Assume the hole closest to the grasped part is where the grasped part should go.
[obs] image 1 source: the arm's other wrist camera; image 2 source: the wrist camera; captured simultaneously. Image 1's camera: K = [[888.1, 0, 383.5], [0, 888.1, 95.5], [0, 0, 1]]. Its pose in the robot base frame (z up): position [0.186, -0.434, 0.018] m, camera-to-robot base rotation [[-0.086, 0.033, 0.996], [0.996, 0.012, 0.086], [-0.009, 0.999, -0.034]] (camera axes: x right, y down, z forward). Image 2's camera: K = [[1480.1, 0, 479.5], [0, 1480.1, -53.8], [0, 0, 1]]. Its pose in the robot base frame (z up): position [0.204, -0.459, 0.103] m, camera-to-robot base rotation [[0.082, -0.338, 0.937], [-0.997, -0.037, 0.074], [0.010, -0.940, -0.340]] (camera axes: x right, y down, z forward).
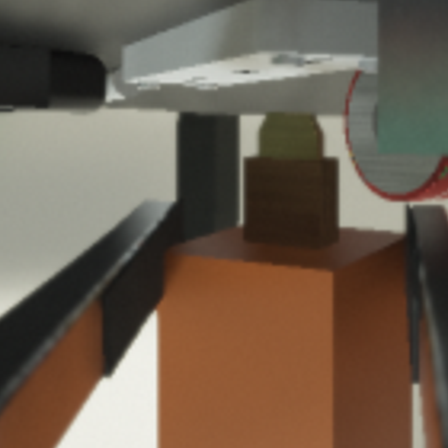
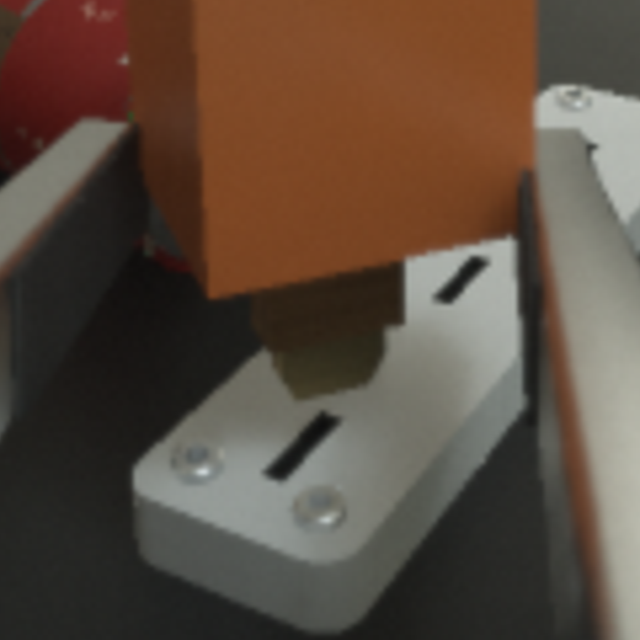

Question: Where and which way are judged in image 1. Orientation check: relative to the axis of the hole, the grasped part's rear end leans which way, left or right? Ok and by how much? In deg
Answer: Right, 1°

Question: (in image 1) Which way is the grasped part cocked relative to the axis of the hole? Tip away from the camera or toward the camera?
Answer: Toward

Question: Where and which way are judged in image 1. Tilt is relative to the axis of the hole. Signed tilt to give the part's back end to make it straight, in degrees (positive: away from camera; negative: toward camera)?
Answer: -4°

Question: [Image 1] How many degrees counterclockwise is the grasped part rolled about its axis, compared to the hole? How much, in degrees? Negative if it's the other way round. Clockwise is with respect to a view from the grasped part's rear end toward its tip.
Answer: -39

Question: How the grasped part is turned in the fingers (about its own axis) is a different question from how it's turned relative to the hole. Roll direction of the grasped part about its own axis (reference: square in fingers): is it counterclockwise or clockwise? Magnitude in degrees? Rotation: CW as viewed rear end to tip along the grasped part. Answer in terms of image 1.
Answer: Counterclockwise, 24°

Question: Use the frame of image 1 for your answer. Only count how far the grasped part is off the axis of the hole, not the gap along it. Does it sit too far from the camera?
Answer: No.

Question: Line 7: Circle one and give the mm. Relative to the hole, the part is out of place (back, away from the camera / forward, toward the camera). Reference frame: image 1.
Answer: Forward, toward the camera, 1.4 mm
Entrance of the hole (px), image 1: (311, 61)
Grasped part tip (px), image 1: (290, 112)
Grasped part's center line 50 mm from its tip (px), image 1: (291, 439)
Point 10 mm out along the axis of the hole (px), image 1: (311, 127)
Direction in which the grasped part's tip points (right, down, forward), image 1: [0.00, -1.00, -0.04]
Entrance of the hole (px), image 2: (303, 446)
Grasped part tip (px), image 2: (330, 389)
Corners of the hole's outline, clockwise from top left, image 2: (321, 411), (343, 418), (283, 483), (259, 474)
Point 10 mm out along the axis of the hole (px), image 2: (299, 358)
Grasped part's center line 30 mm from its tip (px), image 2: (322, 90)
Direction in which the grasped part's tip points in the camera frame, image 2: [0.00, 0.96, 0.27]
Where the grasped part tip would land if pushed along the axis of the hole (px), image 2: (332, 457)
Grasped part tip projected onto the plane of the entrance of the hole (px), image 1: (291, 60)
